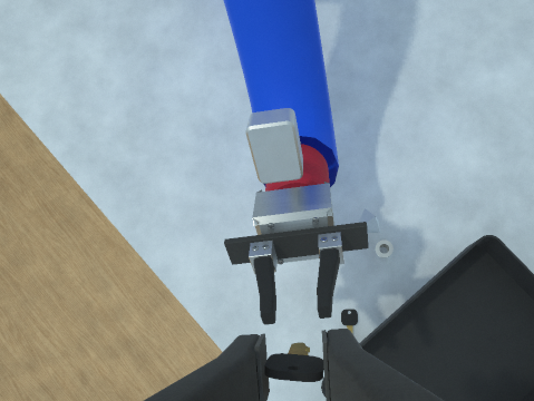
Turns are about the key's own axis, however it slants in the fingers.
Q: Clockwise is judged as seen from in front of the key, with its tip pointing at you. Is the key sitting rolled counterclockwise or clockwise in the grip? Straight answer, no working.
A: Counterclockwise
